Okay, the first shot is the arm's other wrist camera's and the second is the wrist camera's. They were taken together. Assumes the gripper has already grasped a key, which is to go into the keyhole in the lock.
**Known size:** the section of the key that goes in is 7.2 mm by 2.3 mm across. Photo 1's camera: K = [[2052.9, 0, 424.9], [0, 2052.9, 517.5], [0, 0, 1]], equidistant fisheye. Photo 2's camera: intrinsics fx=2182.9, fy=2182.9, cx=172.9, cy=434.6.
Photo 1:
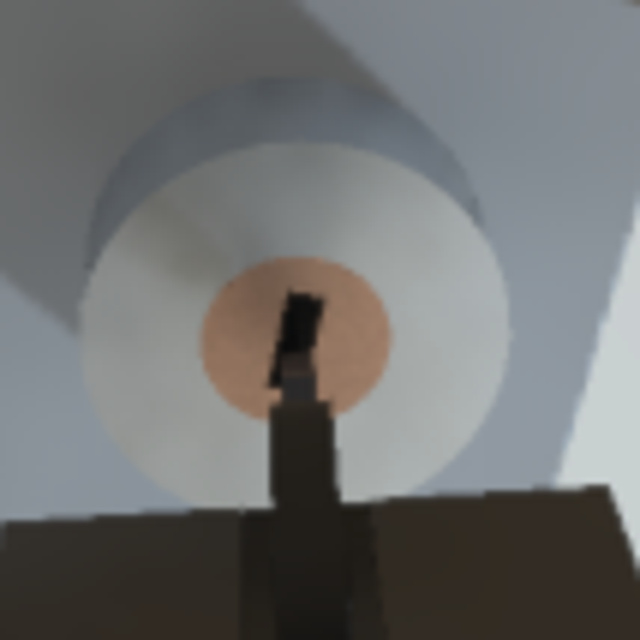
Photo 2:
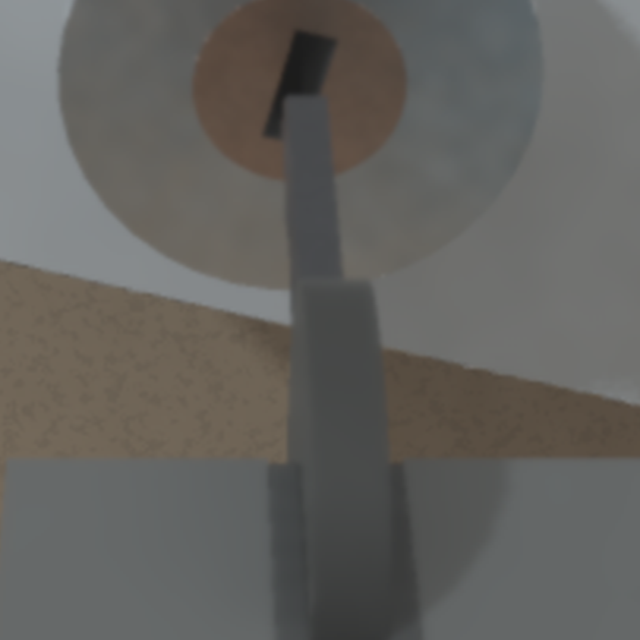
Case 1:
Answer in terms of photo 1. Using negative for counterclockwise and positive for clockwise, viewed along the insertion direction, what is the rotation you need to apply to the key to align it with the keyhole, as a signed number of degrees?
+14°
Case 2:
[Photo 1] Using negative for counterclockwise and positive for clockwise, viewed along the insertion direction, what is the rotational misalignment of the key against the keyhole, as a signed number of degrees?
-14°
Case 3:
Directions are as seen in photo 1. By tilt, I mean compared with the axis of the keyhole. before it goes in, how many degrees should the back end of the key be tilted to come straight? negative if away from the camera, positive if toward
-6°
